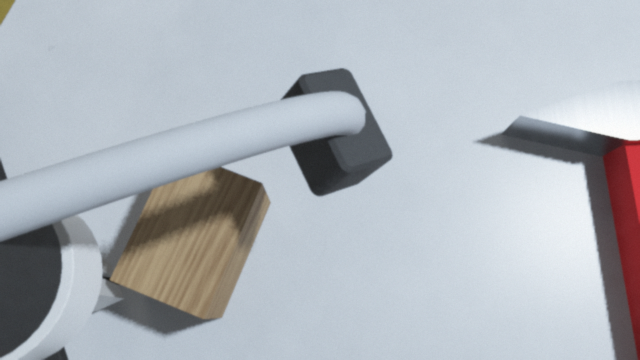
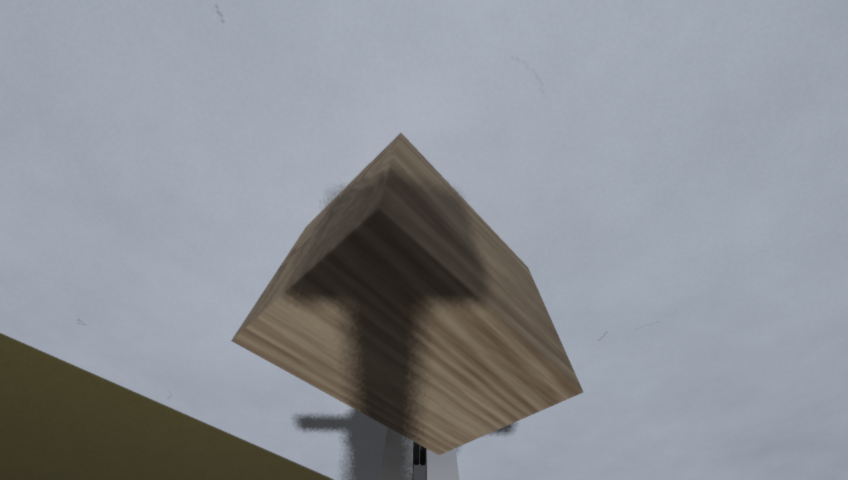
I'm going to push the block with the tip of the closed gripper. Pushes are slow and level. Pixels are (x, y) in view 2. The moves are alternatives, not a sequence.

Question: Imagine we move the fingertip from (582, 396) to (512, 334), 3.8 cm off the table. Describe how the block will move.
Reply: It slides, and turns counterclockwise by about 25° (seen from above).

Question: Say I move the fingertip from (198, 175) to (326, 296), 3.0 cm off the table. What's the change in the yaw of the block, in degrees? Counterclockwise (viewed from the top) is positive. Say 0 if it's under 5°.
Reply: 20

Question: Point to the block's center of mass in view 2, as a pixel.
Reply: (419, 294)

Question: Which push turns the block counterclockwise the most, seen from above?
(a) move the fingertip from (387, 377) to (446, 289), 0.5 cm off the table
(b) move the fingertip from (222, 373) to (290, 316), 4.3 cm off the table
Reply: (a)

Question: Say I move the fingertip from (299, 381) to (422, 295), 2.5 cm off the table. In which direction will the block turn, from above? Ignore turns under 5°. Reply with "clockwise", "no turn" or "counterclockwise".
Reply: no turn

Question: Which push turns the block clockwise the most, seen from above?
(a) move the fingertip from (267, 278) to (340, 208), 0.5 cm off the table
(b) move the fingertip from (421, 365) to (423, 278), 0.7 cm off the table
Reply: (a)

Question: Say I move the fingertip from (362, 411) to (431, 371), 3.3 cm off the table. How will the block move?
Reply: It slides, and turns counterclockwise by about 25° (seen from above).

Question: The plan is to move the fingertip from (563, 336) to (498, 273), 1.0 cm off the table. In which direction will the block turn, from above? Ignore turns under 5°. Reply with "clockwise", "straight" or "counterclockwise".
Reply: counterclockwise
